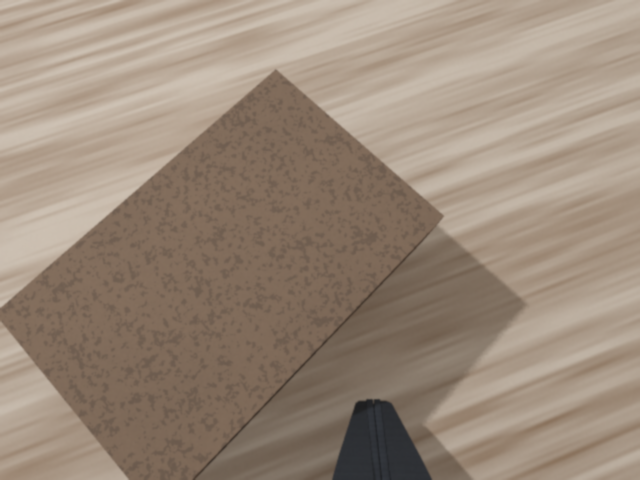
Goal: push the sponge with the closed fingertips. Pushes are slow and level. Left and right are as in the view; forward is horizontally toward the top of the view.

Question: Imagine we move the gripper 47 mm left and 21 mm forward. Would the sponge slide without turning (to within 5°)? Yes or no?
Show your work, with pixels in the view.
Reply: The push goes from (371, 410) to (203, 332).
In the view, it goes mostly left.
The center of mass is at (235, 273). Projected to the push's height, it's at (240, 277).
The push's line passes below the center of mass.
Pushing left, below the center of mass, turns it clockwise.
Answer: No

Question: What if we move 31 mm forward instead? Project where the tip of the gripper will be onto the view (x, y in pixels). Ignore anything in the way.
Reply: (368, 297)

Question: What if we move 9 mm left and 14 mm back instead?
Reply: (339, 466)

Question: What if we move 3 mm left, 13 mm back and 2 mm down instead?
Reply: (362, 460)
